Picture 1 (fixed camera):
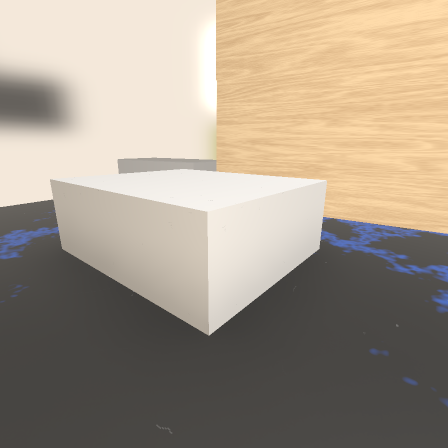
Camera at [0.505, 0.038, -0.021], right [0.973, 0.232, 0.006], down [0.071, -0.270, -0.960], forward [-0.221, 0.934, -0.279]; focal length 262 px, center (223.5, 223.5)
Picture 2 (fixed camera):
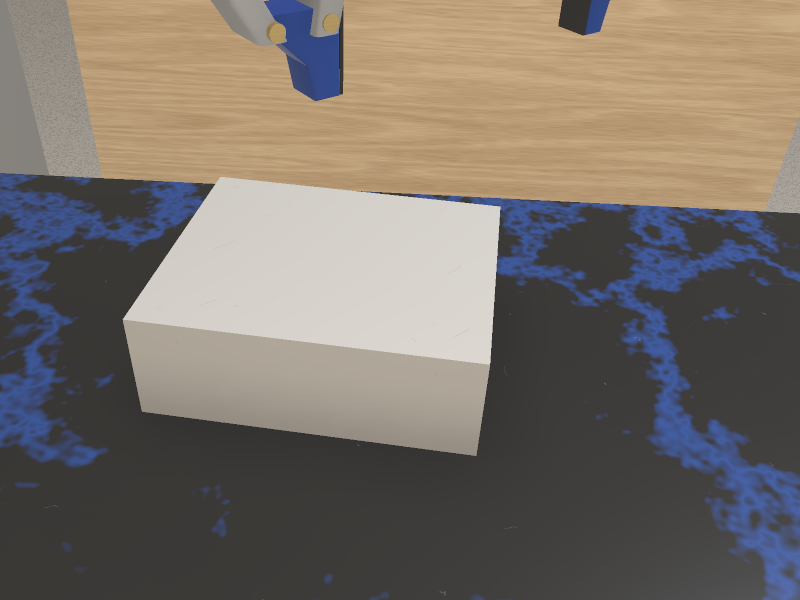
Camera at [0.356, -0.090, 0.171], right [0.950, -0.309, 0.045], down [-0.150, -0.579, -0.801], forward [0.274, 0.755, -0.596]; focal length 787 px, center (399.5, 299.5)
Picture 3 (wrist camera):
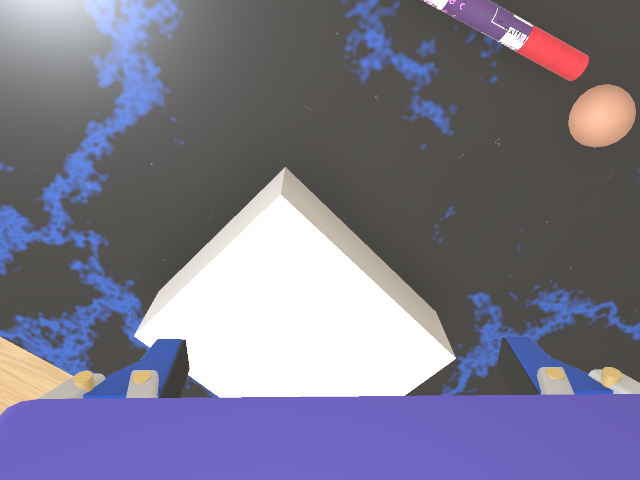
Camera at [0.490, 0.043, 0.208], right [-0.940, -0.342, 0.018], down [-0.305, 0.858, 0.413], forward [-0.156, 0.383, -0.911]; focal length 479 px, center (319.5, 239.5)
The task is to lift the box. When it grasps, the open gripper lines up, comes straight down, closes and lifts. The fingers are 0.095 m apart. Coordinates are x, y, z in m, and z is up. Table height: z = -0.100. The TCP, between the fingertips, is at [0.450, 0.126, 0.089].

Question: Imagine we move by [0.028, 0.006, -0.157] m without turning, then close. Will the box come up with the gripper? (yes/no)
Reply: no
